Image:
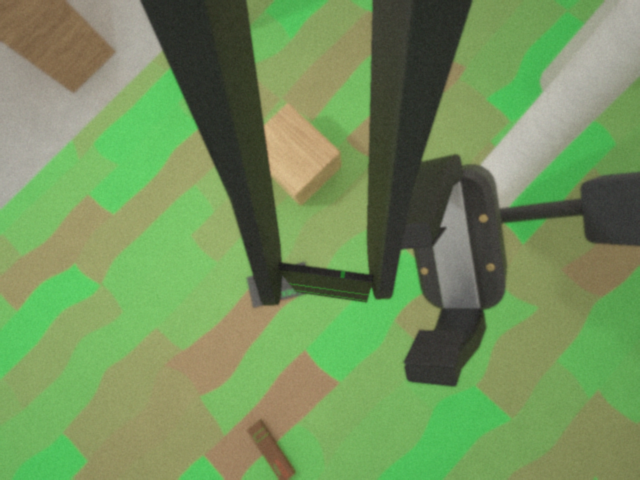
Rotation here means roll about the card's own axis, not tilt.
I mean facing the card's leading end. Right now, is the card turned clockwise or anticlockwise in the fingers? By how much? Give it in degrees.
anticlockwise, 12.1°

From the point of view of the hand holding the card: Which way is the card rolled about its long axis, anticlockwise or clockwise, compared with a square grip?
clockwise

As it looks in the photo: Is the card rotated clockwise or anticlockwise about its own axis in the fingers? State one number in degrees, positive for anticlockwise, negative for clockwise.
-12.1
